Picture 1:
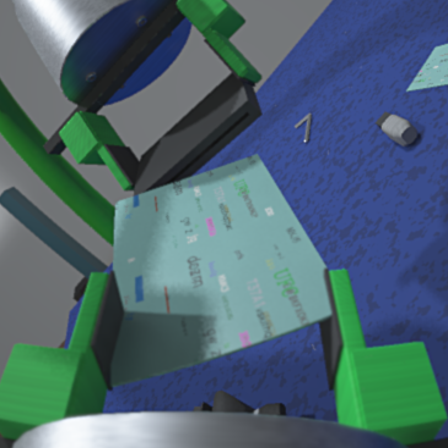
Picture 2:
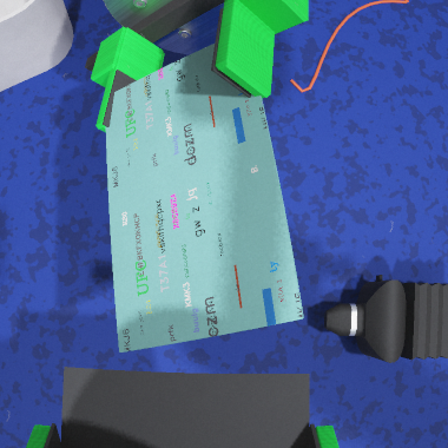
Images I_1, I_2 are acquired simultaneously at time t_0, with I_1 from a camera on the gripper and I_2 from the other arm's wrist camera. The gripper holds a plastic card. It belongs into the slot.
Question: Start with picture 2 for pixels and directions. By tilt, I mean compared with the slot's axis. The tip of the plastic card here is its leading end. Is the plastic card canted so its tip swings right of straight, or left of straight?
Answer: Right

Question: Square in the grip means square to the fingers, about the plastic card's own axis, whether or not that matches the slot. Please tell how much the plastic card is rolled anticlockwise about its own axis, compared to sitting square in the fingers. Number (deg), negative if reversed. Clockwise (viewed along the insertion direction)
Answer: 14.8

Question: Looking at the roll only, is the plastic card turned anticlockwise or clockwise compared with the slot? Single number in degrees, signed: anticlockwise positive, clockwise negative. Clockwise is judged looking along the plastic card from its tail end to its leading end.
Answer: -27.4

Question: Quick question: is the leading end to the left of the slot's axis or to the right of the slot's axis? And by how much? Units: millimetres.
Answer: right, 4.0 mm

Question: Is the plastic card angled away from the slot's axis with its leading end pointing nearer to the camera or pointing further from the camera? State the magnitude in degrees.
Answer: nearer, 1.3 deg

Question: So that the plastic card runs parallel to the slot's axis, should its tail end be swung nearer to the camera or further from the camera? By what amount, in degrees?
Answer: nearer, 1.3 deg
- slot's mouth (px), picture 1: (194, 160)
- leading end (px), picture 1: (186, 179)
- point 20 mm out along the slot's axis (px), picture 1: (194, 189)
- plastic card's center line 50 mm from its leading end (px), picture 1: (206, 259)
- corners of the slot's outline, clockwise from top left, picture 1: (145, 201), (245, 113), (248, 116), (148, 203)
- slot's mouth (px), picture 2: (185, 373)
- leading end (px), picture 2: (202, 338)
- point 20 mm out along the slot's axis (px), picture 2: (187, 295)
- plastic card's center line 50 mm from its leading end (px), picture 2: (181, 161)
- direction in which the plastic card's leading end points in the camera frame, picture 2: [0.12, 0.95, -0.30]
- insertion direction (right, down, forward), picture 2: [-0.02, 0.96, -0.28]
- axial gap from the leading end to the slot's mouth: 8.9 mm
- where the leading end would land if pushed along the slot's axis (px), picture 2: (201, 373)
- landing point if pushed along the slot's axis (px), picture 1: (186, 167)

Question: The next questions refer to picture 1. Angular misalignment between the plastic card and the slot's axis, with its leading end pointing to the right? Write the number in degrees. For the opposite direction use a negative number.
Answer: -6.2

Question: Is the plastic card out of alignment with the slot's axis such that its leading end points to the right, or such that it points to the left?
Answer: left

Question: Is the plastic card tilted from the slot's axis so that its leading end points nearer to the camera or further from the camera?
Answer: further

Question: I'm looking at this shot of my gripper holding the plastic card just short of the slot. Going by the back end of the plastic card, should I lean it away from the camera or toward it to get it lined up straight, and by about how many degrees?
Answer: Away from the camera, 5.3°
